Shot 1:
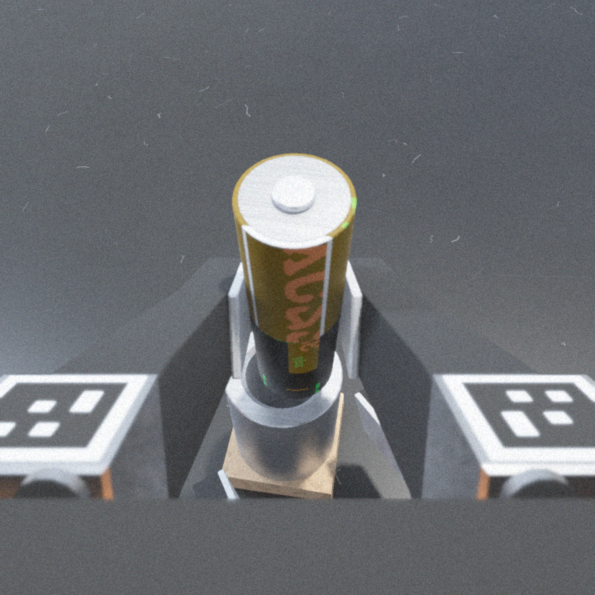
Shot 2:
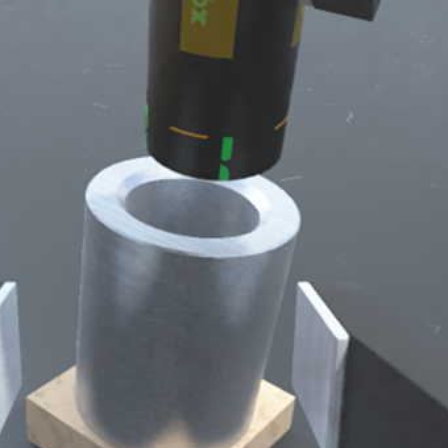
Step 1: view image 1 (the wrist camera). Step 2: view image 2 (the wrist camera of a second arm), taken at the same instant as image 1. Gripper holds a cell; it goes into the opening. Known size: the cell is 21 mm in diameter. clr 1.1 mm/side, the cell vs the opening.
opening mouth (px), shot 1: (283, 371)
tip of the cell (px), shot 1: (295, 363)
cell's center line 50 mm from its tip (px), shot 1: (294, 263)
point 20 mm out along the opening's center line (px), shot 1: (281, 334)
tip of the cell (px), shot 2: (213, 146)
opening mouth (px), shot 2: (194, 199)
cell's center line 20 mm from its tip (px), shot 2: (226, 14)
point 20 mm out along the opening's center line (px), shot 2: (211, 82)
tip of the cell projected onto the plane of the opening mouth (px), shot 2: (202, 216)
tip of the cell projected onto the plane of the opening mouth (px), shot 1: (295, 384)
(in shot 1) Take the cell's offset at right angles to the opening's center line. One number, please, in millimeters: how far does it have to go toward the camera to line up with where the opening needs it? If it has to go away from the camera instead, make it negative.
-4.8 mm
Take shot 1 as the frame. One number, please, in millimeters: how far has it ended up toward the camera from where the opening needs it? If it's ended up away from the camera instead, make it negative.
+4.8 mm
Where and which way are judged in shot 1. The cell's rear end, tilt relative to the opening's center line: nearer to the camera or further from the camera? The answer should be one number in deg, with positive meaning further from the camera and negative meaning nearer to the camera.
-7.6
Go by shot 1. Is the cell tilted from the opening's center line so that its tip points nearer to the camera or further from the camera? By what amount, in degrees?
further, 7.6°
